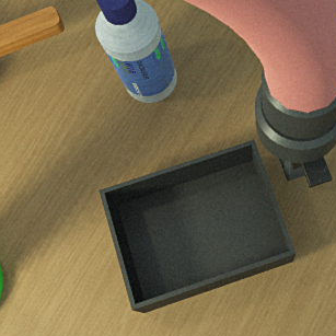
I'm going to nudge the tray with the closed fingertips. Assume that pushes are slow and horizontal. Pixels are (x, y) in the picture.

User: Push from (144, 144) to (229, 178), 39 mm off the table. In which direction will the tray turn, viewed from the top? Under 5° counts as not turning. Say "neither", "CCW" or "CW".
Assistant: CW
